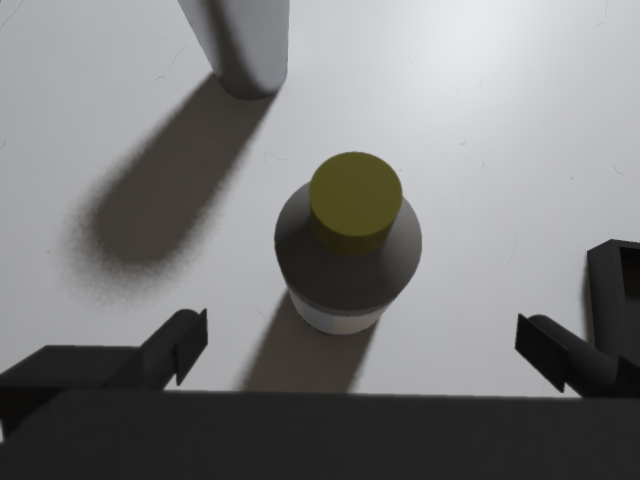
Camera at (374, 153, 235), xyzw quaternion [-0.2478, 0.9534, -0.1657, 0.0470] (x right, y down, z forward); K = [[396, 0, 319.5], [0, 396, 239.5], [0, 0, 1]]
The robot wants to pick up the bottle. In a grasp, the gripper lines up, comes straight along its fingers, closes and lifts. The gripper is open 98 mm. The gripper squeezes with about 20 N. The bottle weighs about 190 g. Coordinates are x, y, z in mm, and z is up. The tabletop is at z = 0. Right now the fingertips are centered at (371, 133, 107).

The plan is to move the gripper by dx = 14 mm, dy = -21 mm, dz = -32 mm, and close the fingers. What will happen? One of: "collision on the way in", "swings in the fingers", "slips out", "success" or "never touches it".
success

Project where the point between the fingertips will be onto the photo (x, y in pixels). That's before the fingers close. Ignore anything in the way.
(347, 277)

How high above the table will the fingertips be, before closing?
75 mm
